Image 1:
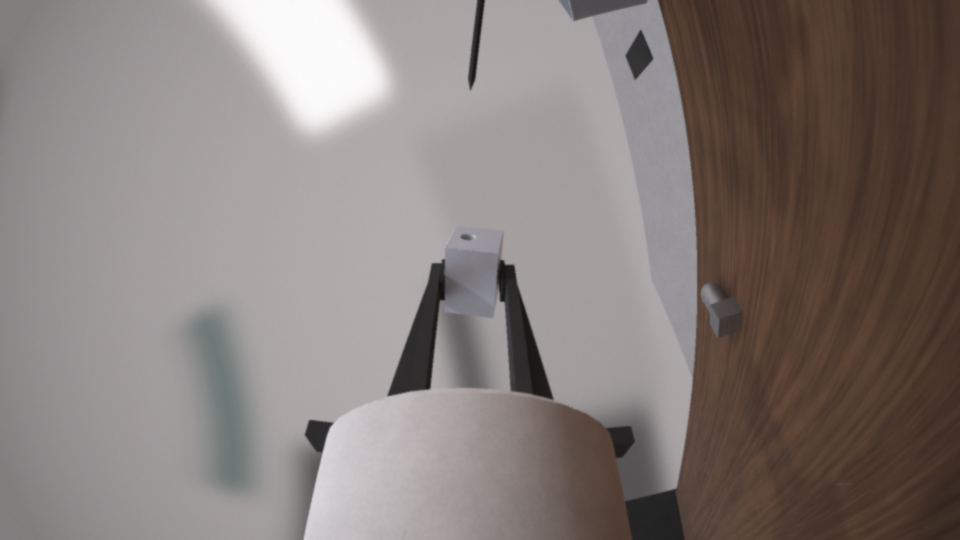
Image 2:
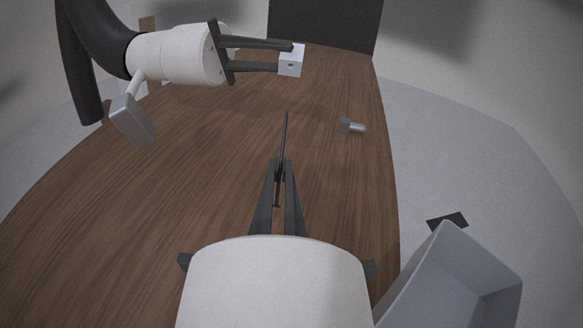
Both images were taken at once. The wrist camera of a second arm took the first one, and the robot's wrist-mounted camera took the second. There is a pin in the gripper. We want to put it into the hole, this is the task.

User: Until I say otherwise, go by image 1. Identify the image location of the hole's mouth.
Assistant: (468, 237)
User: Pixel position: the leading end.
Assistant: (470, 90)
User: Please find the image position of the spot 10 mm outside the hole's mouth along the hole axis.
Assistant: (469, 213)
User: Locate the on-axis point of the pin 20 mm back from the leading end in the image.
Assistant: (476, 38)
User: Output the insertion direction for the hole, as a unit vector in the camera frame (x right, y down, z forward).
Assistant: [-0.05, 0.87, 0.49]
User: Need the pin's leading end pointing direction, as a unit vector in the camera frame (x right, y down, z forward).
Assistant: [-0.11, 0.88, 0.47]
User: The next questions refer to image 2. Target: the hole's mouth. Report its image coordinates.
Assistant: (290, 65)
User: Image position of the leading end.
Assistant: (287, 111)
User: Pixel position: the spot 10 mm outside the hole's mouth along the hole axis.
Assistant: (289, 72)
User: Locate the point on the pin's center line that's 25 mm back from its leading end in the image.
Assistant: (283, 138)
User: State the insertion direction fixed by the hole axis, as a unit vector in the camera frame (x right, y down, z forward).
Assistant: [0.12, -0.89, 0.43]
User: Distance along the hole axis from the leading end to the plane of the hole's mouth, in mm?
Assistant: 58 mm
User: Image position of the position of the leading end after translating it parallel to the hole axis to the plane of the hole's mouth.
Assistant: (295, 64)
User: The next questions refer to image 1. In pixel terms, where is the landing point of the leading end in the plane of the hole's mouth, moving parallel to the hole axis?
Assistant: (464, 232)
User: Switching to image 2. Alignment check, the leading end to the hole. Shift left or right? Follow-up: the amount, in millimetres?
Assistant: 4 mm left
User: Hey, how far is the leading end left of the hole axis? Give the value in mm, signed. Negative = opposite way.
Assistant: -4
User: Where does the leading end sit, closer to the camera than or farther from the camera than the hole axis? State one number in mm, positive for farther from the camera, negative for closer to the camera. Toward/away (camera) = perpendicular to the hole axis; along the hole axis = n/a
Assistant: -2
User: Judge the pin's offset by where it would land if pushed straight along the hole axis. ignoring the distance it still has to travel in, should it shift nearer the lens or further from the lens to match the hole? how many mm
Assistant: further from the lens, 2 mm
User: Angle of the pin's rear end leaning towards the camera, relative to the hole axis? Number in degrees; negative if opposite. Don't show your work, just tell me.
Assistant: -3
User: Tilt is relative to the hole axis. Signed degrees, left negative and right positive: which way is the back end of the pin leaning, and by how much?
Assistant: +2°
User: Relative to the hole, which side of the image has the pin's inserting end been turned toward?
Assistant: Left
